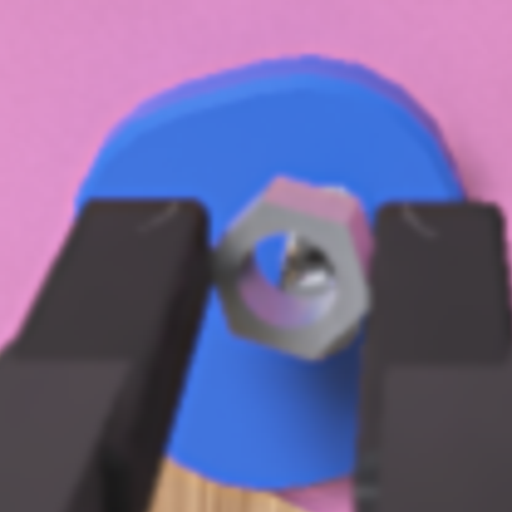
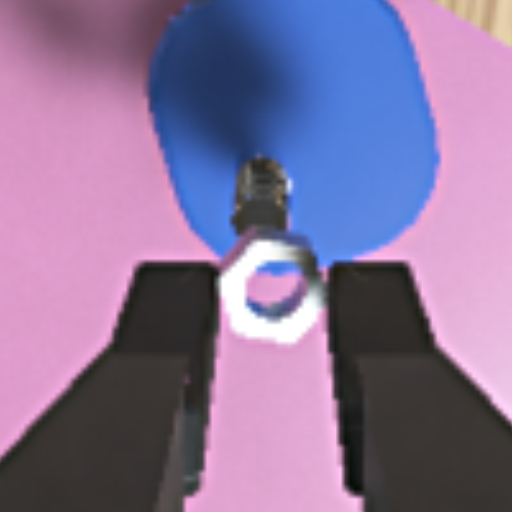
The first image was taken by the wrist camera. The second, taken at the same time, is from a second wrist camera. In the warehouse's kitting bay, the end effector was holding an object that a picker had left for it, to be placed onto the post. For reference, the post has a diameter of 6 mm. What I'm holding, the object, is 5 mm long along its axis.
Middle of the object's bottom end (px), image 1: [303, 252]
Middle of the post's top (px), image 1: [316, 318]
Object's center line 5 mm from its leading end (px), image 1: [287, 280]
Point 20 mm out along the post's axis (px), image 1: [295, 465]
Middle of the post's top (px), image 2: [260, 222]
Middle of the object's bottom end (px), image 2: [268, 273]
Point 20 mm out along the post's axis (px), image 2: [258, 284]
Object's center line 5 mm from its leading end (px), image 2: [275, 291]
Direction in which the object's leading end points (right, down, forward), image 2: [-0.12, -0.28, 0.95]
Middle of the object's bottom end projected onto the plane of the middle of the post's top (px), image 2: [268, 271]
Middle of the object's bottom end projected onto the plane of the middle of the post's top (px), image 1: [303, 248]

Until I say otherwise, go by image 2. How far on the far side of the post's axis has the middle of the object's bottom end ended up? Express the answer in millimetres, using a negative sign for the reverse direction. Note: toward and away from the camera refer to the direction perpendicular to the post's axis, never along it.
5.1

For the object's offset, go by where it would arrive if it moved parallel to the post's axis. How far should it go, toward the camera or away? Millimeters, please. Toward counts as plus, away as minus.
+5.1 mm

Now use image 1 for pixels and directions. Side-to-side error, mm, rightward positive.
-1.5 mm

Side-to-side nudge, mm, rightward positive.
1.5 mm
